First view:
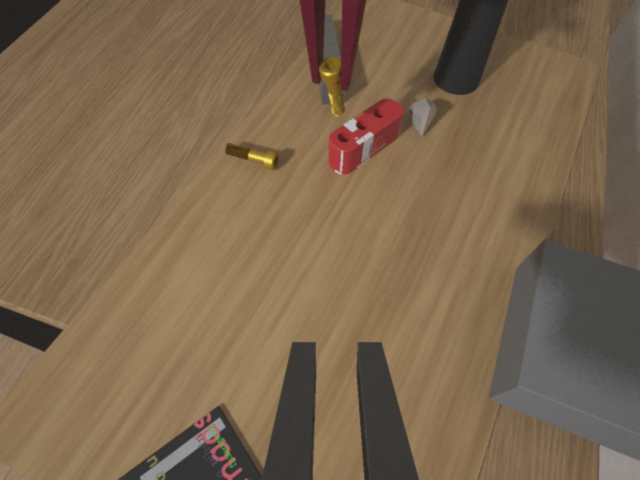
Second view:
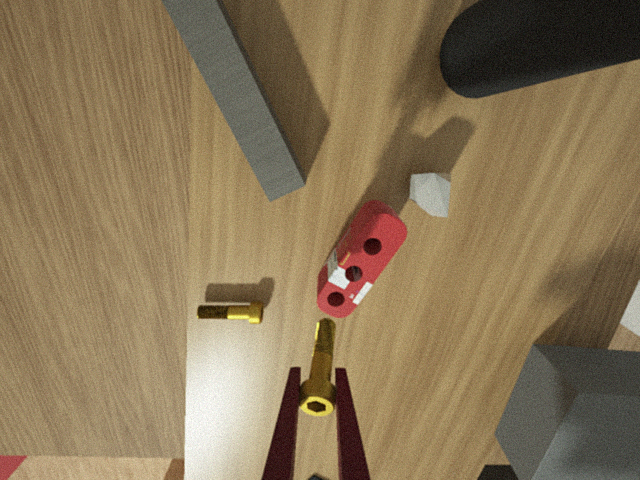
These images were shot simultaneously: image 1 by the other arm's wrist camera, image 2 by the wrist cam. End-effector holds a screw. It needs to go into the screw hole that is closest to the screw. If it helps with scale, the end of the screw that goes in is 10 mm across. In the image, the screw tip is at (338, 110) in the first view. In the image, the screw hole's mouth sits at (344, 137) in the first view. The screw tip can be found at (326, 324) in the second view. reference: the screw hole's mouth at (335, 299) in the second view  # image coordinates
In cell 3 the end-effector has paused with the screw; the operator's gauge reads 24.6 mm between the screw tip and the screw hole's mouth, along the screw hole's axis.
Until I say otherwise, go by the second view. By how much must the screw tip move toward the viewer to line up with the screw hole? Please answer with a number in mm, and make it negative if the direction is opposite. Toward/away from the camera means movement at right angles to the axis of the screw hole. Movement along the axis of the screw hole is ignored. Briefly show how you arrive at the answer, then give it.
The second view: leading end at (326, 324), screw hole at (335, 299)
The first view: leading end at (338, 110), screw hole at (344, 137)
Let g be the gap along the axis, d the offset away from the second view's camera, and s the offset to the right in the second view
s ≈ -5.8 mm
In the second view it looks 12.5 mm out along the axis: 0.55 g + 0.84 d + 0.02 s = 12.5
In the first view it looks 18.5 mm out along the axis: 0.69 g - 0.71 d - 0.13 s = 18.5
Solving: g = 24.6 mm, d = -1.1 mm
Answer: -1.1

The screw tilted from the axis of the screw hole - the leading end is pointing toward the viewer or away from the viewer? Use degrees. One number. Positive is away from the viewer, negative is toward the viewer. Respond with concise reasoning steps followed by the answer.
If it were straight, the screw would be seen about 37° from end-on
It's seen about 47° from end-on
Its tail end leans 47 - 37 = 10° away from the viewer, so its leading end points toward the viewer
Answer: -10

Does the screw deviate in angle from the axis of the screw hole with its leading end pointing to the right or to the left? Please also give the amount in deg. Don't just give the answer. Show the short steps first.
Leading end at (326, 324)
30 mm back along its center line: (320, 375)
If it were straight, that would be at (327, 367)
The difference has a component of 8.2 px to the left
At about 2.27 px/mm, that's 8.2 / 2.27 = 3.6 mm
Its tail end leans asin(3.6 / 30) = 7° that way, so its leading end points to the right
Answer: 7° right

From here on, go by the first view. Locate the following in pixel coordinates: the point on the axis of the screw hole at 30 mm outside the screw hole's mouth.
(346, 107)

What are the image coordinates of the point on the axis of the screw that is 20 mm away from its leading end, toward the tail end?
(335, 91)

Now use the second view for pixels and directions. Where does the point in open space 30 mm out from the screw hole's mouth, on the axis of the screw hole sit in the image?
(338, 331)

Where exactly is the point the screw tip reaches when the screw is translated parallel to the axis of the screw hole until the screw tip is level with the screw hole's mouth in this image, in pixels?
(326, 298)

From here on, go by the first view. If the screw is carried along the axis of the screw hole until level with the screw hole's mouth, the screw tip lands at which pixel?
(337, 134)

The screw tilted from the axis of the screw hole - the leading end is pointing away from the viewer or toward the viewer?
away
